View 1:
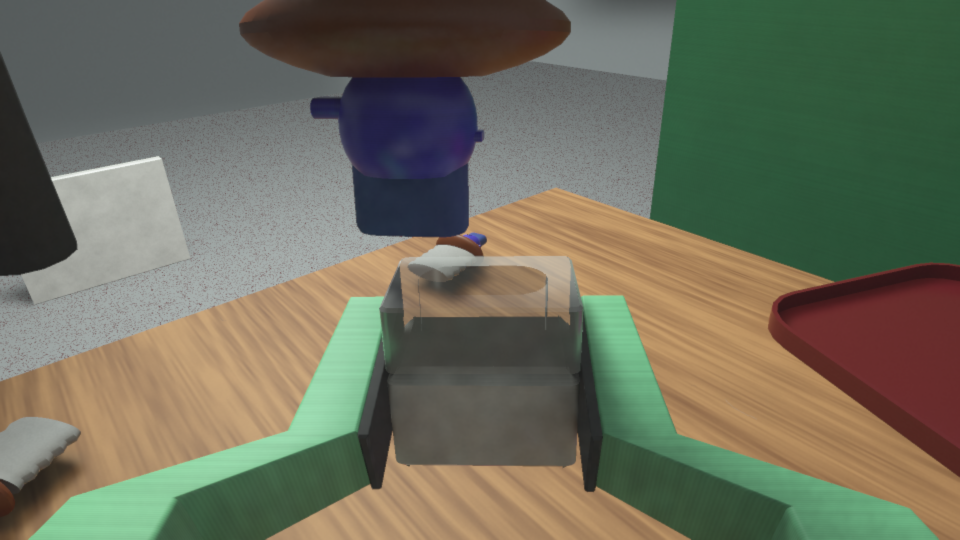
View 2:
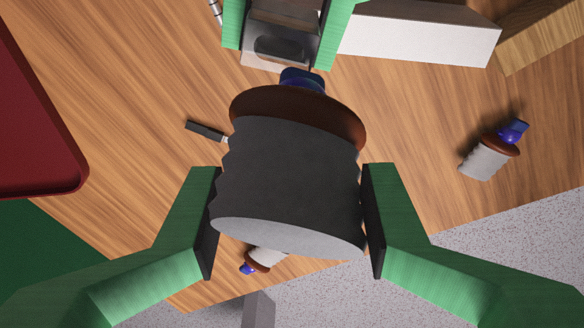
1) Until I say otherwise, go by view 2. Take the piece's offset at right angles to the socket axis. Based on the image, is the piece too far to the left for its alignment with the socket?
No
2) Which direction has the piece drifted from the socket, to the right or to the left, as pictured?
It has drifted to the right.
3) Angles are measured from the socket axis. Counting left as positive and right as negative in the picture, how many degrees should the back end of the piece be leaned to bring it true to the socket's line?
-1.9°
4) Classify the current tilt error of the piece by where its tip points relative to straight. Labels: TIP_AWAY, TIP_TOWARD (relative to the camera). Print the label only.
TIP_TOWARD
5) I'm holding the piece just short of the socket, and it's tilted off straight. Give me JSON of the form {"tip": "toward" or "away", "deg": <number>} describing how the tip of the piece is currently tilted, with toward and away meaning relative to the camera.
{"tip": "toward", "deg": 3.8}
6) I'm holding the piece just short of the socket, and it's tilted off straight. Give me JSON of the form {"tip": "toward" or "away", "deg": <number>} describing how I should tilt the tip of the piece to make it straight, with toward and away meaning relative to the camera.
{"tip": "away", "deg": 3.8}
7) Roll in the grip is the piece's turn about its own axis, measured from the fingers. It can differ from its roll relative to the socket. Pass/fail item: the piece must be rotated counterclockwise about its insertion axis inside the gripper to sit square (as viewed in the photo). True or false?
True
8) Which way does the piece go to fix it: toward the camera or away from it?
Toward the camera, 7 mm.
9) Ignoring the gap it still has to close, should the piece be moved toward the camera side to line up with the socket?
Yes
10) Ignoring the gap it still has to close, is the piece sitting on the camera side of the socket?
No
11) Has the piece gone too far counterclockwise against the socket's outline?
No
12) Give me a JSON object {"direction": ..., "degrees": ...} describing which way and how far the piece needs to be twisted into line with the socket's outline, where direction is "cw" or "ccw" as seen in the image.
{"direction": "ccw", "degrees": 3.7}
